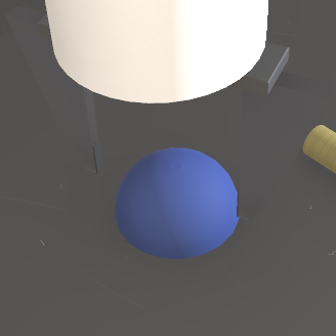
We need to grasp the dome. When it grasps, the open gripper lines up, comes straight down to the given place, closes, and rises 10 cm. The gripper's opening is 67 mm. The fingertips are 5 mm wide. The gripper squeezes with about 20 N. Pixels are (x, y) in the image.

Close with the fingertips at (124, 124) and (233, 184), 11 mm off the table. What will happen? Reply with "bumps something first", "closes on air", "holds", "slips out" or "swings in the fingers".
bumps something first
